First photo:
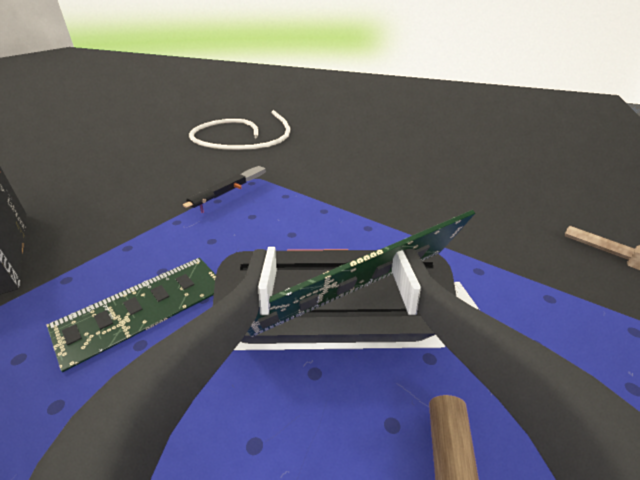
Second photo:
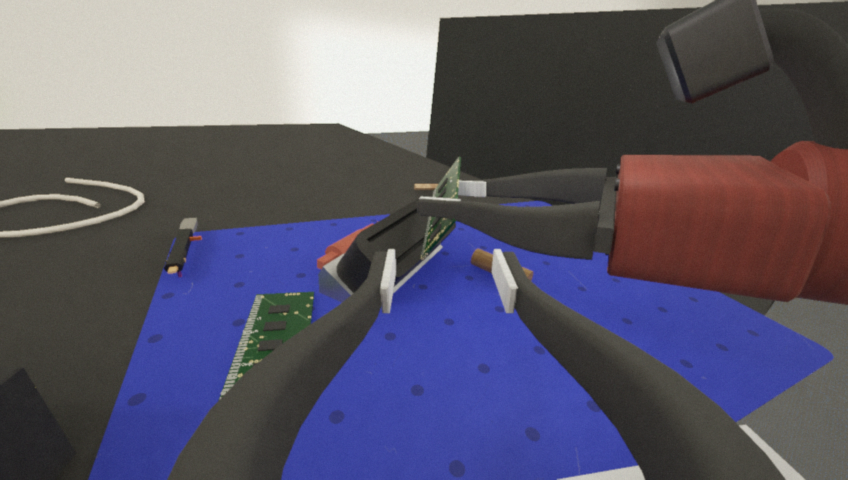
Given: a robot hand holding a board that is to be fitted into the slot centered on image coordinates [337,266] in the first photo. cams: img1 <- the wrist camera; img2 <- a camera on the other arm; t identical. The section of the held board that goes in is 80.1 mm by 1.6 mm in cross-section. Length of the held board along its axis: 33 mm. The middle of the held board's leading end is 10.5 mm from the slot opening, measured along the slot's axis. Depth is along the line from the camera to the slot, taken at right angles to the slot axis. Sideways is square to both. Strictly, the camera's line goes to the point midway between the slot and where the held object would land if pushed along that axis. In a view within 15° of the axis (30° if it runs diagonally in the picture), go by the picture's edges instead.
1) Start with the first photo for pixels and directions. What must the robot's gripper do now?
Swing the board's rear end 2.2° to the near side, pivoting on its leading end. Turn it 23.8° clockwise, as seen from its rear end. Shift the board 8 mm left and 11 mm to the far side. Then push it straight in.

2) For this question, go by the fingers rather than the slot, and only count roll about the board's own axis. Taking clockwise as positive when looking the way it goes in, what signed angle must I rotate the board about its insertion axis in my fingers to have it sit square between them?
24.5°

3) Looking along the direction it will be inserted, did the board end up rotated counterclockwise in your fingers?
Yes
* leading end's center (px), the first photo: (350,290)
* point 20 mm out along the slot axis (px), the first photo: (340,249)
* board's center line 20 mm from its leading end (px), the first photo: (357,273)
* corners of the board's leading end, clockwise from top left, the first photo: (254,331), (433,251), (436,254), (256,335)
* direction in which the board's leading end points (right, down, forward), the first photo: [-0.02, 0.42, 0.91]
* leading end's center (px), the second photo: (428,220)
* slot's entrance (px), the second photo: (403,218)
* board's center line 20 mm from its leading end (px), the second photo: (445,199)
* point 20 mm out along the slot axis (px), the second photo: (419,198)
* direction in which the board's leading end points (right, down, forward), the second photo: [-0.52, 0.64, 0.57]
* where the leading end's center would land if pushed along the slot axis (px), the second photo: (420,230)
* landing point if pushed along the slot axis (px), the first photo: (347,297)
